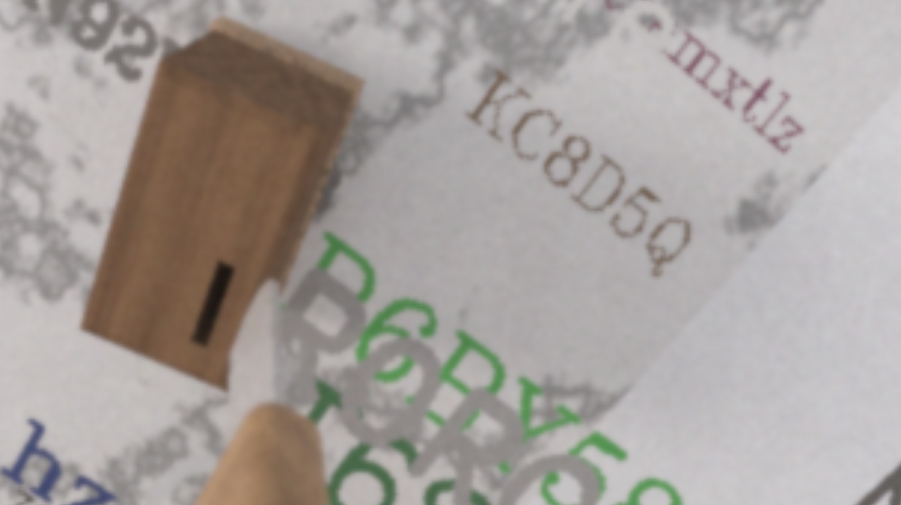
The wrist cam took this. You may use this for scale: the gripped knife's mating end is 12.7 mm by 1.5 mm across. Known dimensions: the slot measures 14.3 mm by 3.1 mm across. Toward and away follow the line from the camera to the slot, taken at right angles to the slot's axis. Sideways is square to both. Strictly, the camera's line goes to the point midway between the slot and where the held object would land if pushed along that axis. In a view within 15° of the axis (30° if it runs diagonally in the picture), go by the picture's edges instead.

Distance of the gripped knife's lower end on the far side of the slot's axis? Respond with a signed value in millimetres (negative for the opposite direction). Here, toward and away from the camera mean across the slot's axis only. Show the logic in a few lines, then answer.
Tip at (254, 302), slot at (212, 305)
Gap along the axis ≈ 9.3 mm
Pushed straight in, it lands at (263, 287)
Its miss has a component of 43.5 px towards the camera
Scale that way ≈ 6.03 px/mm
Offset = 43.5 / 6.03 = 7.2 mm
So: -7.2

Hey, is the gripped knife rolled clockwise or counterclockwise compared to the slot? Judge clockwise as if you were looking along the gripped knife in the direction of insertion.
clockwise

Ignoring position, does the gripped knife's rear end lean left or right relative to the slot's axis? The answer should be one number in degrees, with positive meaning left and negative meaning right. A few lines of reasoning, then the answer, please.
Tip at (254, 302)
50 mm back along its center line: (254, 423)
If it were straight, that would be at (195, 410)
The difference has a component of 56.5 px right
At about 8.04 px/mm, that's 56.5 / 8.04 = 7.0 mm
Its rear end leans asin(7.0 / 50) = 8° that way, so its tip points left
So: -8

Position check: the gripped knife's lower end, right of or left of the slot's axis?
right
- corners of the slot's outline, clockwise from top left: (218, 260), (235, 267), (206, 348), (189, 341)
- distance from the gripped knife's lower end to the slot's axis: 9.1 mm
